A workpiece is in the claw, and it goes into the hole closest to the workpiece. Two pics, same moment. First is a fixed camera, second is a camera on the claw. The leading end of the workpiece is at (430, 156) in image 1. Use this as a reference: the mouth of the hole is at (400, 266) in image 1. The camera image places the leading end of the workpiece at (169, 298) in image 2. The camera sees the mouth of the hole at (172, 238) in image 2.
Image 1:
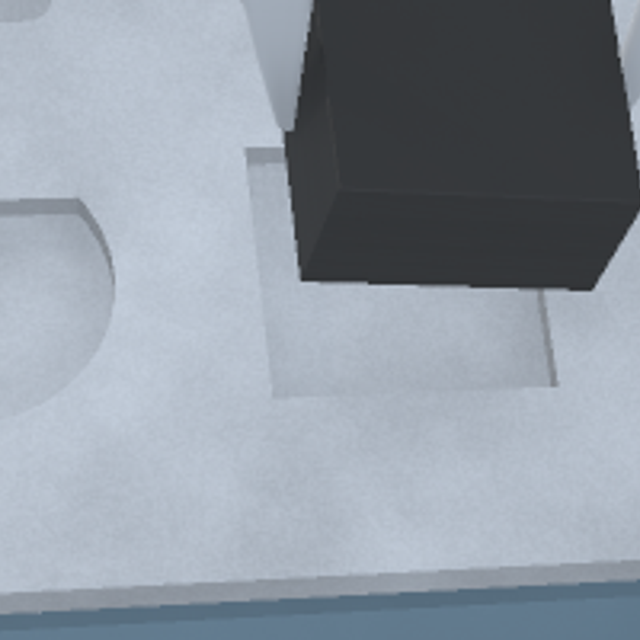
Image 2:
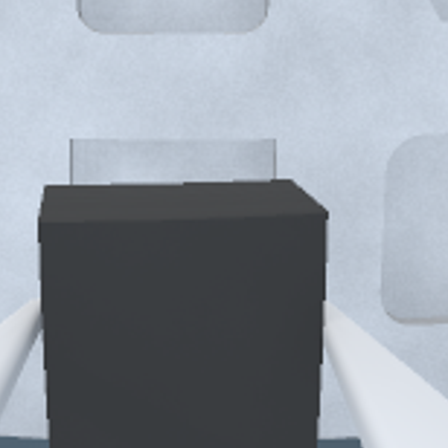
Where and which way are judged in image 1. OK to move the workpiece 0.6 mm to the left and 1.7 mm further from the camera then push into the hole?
Not yet. Tilt the workpiece's tail end 6.9° to the left and 2.0° nearer to the camera, pivoting on its leading end. Then make that move, and slide it straight in.
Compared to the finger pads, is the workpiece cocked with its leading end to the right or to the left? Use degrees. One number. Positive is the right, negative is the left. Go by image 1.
-7.2
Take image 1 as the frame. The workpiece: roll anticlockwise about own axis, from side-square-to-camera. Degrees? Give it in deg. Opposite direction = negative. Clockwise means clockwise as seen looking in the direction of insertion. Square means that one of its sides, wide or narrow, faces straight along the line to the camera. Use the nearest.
+27.6
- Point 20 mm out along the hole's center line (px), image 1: (415, 199)
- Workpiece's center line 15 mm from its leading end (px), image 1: (455, 100)
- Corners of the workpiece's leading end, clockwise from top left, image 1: (268, 21), (552, 38), (591, 292), (299, 282)
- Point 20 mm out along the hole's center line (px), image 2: (171, 265)
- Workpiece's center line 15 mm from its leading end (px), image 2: (178, 327)
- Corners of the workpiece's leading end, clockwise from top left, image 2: (44, 184), (290, 178), (284, 394), (53, 406)
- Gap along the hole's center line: 34.9 mm
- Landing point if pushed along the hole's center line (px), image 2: (173, 246)
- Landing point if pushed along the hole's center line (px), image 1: (401, 275)
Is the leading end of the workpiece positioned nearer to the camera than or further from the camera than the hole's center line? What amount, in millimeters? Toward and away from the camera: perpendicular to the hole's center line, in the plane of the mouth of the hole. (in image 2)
1.8 mm further
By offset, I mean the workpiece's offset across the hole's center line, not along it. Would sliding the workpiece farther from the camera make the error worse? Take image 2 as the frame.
Yes
